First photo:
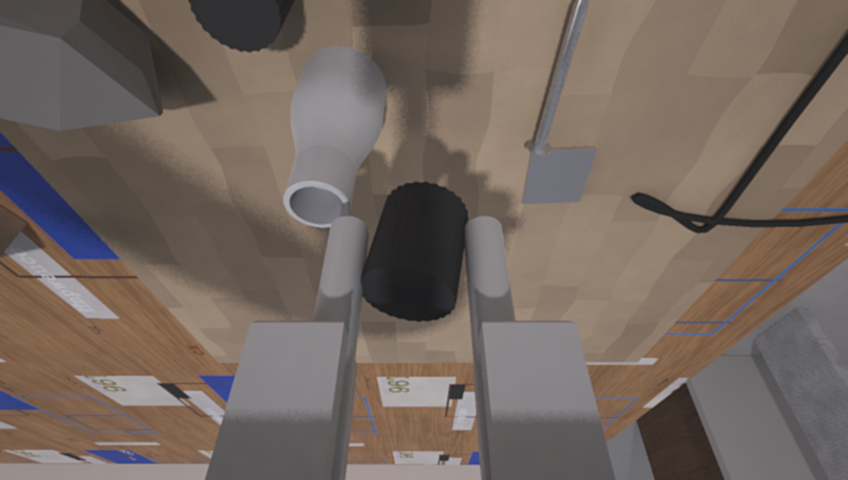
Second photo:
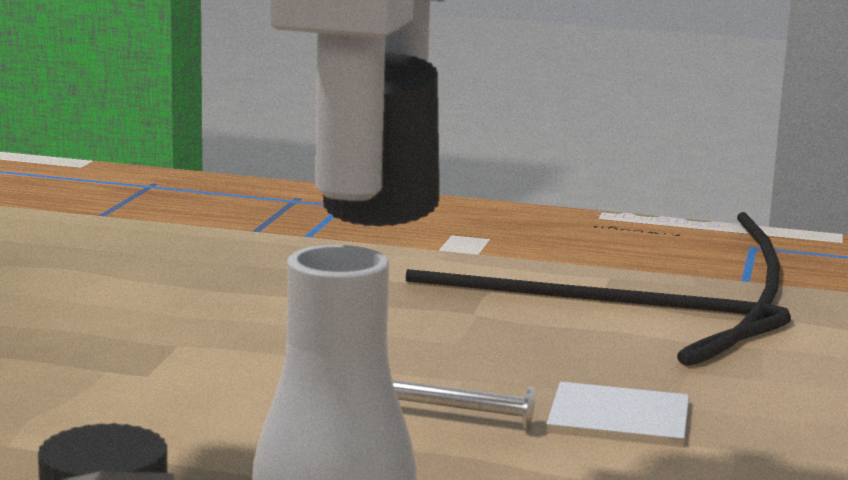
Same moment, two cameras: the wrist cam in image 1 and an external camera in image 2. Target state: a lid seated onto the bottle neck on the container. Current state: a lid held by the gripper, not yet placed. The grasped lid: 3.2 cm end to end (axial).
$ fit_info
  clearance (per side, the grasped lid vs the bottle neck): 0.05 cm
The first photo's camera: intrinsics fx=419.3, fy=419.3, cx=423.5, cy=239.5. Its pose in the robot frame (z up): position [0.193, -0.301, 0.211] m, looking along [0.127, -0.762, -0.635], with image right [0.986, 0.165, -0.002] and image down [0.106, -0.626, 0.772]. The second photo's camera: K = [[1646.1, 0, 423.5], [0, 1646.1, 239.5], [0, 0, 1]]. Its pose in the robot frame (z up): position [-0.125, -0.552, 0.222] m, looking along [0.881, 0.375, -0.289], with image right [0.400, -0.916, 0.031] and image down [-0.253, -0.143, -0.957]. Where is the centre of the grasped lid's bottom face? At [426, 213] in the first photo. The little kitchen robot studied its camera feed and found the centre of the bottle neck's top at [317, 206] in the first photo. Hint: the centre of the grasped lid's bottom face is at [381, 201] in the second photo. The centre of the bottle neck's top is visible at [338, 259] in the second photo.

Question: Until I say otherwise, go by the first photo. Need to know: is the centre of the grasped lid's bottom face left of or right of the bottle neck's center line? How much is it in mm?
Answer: right, 35 mm
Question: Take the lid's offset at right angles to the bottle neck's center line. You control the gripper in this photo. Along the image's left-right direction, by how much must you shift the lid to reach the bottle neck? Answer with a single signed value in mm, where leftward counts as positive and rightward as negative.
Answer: +35 mm
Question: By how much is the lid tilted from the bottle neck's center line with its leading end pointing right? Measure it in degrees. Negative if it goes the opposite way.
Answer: 10
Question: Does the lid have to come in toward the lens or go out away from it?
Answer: out
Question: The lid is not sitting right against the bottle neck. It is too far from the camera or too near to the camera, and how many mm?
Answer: Too near to the camera, by 7 mm.
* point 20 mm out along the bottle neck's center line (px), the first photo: [306, 255]
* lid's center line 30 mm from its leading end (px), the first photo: [408, 291]
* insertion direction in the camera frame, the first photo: [0.00, -0.77, 0.64]
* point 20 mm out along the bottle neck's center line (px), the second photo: [340, 168]
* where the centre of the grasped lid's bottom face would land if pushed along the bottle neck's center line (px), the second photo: [381, 215]
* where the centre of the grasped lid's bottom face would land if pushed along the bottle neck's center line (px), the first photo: [426, 205]
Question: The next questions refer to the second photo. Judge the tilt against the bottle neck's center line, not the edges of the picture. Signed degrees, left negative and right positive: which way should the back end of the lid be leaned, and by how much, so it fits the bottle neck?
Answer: +3°
